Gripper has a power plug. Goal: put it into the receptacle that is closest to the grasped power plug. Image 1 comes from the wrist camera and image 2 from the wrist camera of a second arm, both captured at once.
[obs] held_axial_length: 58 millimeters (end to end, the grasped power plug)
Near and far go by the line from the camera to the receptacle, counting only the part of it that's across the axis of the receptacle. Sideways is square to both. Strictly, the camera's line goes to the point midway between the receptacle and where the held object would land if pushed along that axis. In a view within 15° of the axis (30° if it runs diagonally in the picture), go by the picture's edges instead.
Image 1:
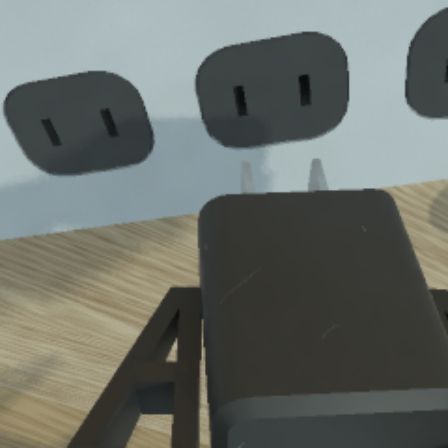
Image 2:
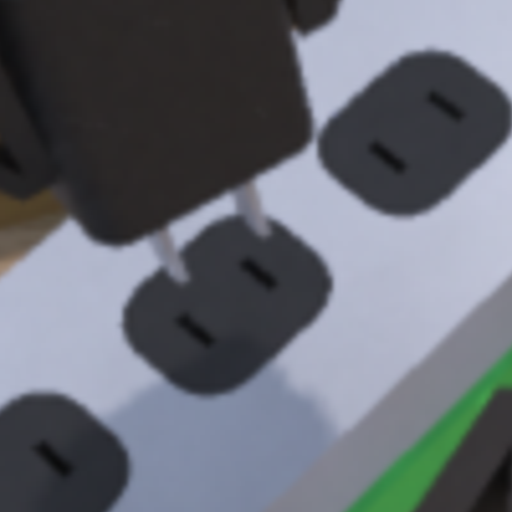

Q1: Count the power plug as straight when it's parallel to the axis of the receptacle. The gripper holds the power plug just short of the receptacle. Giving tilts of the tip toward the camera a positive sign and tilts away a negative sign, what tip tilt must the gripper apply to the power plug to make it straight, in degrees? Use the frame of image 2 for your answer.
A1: -6°
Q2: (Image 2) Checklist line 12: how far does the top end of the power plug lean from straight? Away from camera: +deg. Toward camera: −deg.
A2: 6°
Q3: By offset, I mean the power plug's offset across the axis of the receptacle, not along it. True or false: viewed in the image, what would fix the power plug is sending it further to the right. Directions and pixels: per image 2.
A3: False
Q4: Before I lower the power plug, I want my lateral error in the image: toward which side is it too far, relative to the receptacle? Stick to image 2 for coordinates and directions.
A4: The right.
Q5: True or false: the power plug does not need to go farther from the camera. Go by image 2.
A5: False
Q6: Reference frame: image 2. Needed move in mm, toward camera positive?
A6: -3 mm
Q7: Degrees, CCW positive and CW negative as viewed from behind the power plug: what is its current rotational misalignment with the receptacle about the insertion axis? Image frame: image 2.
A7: -11°
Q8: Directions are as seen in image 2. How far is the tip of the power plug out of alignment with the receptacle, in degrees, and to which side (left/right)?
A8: 3 degrees, left
